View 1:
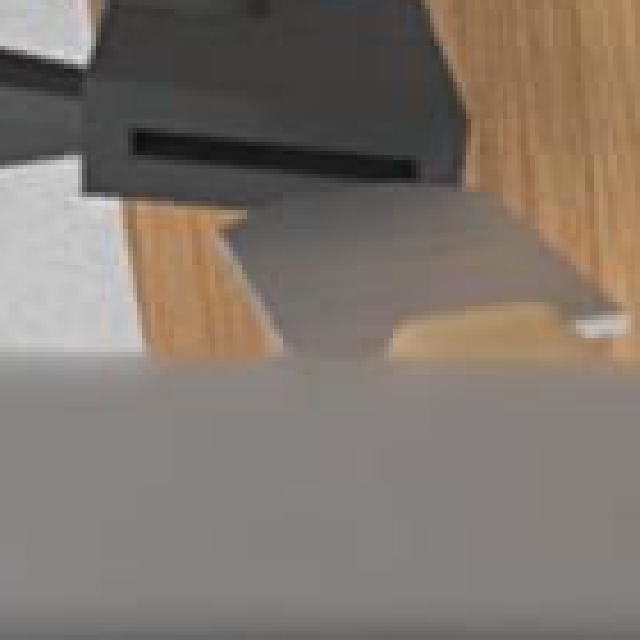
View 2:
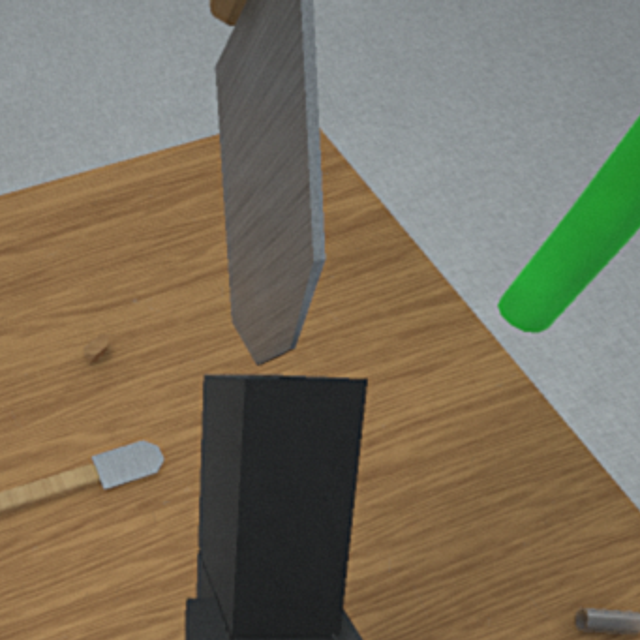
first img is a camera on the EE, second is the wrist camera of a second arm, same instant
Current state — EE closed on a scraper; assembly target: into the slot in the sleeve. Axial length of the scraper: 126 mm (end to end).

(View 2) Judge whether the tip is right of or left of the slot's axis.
Right
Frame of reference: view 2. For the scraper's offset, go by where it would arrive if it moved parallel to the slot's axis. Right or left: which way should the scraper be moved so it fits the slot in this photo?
left
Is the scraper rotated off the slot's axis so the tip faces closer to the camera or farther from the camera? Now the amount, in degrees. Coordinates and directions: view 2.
Closer, 8°
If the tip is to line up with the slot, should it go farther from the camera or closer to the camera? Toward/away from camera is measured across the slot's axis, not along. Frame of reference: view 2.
Closer
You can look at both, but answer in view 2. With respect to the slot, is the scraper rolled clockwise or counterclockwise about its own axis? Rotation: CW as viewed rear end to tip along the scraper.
Counterclockwise
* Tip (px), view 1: [341, 193]
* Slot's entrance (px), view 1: [279, 158]
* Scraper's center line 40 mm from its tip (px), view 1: [455, 332]
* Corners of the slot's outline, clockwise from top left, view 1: [131, 127], [421, 159], [418, 187], [129, 156]
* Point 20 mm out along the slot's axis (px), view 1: [283, 232]
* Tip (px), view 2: [274, 357]
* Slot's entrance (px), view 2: [267, 376]
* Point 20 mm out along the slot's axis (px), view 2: [278, 198]
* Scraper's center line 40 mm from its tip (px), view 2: [256, 31]
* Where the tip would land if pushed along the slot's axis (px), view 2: [273, 375]
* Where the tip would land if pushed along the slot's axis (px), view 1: [340, 185]
